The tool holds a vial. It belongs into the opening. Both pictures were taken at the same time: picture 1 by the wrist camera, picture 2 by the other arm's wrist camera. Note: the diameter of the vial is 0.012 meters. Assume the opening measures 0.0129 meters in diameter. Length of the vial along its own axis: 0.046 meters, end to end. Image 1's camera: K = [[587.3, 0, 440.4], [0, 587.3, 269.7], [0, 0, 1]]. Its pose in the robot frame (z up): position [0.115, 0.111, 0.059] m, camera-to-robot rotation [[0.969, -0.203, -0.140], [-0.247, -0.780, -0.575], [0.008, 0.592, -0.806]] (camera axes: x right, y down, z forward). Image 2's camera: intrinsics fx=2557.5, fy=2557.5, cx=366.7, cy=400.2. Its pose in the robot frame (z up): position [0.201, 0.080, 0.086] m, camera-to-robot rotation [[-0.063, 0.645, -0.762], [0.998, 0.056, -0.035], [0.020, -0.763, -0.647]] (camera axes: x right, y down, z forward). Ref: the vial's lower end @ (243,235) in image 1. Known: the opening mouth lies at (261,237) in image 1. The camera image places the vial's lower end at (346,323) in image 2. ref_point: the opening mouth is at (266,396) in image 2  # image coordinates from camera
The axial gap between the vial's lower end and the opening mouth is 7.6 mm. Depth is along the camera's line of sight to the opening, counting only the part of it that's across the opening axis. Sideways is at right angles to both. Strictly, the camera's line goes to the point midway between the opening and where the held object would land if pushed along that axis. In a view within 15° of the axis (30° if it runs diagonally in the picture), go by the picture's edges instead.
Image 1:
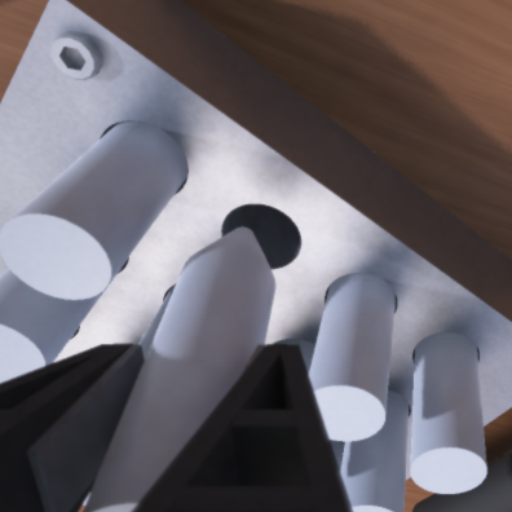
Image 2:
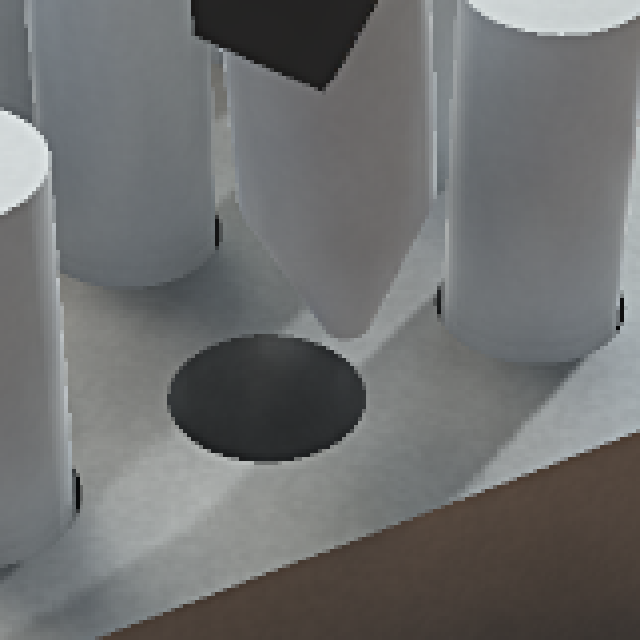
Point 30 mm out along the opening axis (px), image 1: (203,372)
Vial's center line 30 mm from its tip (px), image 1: (194,397)
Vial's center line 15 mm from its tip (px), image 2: (333,132)
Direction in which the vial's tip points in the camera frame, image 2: [0.05, 0.72, 0.69]
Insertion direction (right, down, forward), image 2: [-0.02, 0.76, 0.65]
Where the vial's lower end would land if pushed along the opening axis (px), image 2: (345,415)
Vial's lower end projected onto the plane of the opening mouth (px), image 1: (256,209)
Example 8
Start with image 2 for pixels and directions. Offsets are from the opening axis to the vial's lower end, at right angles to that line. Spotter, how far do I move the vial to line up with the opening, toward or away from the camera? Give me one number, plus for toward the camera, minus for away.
-2 mm
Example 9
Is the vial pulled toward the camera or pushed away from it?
pulled
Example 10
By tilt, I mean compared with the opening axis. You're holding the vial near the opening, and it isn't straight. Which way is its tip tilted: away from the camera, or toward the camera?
away
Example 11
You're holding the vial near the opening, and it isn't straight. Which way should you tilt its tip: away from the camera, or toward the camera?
toward
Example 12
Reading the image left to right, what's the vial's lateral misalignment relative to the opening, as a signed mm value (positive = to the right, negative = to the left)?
+5 mm
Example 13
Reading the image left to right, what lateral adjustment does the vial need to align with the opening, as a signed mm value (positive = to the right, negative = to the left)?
-5 mm
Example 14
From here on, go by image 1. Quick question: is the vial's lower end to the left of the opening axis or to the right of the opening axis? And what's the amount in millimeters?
Left, 3 mm
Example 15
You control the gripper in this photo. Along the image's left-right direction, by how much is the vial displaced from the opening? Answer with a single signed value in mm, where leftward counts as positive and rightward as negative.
+3 mm
